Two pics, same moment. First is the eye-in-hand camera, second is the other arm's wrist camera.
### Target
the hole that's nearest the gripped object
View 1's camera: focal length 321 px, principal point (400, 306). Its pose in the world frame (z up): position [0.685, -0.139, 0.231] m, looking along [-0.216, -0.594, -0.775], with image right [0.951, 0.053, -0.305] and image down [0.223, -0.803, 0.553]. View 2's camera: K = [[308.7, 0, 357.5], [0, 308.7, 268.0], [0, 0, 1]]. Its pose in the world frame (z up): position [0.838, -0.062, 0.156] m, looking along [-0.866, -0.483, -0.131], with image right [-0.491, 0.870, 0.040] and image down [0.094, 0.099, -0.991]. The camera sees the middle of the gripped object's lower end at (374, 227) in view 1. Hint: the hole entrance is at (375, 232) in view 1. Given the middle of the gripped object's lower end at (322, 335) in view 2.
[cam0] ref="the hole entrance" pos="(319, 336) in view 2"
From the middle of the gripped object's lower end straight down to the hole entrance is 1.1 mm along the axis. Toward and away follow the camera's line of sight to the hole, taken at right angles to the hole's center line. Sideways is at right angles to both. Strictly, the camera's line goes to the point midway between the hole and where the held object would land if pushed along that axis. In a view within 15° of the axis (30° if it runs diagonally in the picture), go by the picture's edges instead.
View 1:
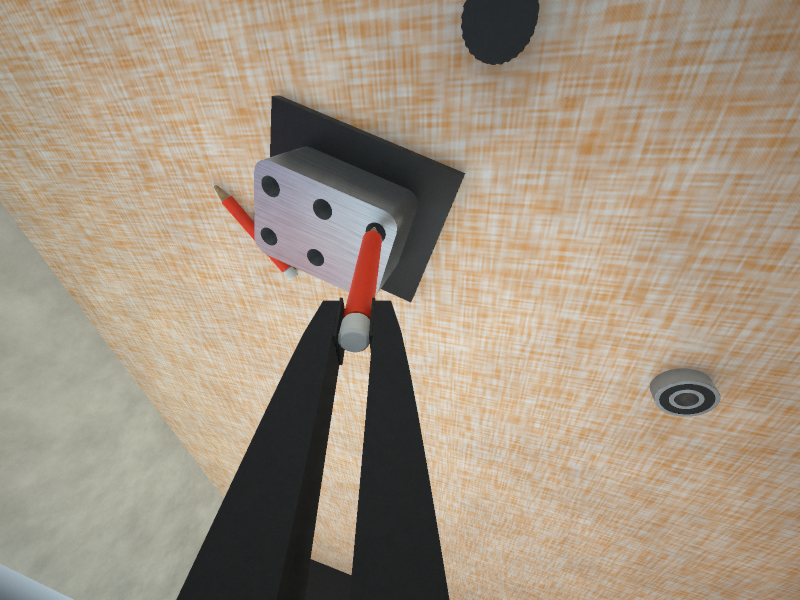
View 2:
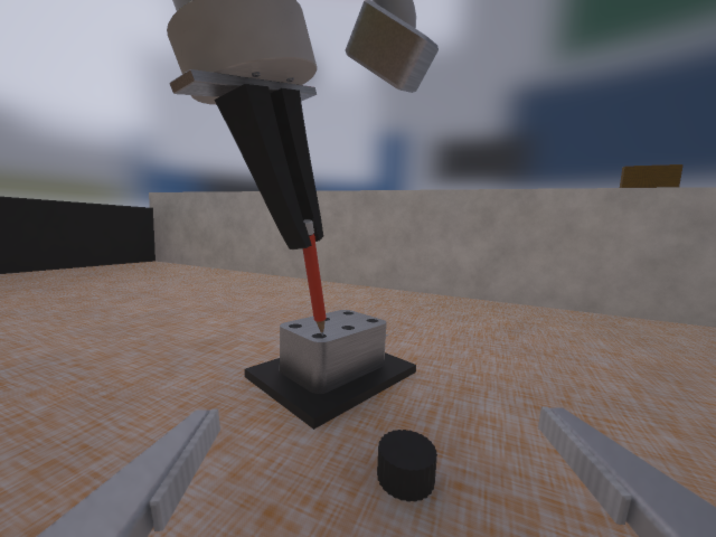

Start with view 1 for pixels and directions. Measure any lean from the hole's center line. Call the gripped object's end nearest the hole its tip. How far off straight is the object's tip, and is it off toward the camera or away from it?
13°, away from the camera
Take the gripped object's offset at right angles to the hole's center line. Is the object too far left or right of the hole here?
left
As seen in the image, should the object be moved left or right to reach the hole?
Right
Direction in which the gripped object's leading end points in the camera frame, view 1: [0.00, -0.57, 0.82]
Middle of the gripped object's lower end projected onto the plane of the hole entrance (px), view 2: (322, 336)
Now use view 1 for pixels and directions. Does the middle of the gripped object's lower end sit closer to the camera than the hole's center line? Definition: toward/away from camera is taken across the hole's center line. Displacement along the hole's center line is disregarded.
Yes
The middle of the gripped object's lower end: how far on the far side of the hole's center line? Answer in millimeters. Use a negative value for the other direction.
-3
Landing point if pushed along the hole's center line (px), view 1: (375, 227)
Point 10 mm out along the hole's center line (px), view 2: (319, 325)
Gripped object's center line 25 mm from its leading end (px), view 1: (371, 244)
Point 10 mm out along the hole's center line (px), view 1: (369, 239)
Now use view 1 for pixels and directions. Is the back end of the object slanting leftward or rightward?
It slants rightward.
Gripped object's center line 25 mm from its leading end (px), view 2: (319, 312)
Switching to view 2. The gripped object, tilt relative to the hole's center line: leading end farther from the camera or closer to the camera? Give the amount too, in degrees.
16° farther
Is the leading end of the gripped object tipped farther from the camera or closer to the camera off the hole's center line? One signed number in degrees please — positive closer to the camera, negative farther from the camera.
-16
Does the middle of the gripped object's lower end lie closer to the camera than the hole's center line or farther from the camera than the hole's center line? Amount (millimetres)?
2 mm closer
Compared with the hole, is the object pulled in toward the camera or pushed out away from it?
Pulled in
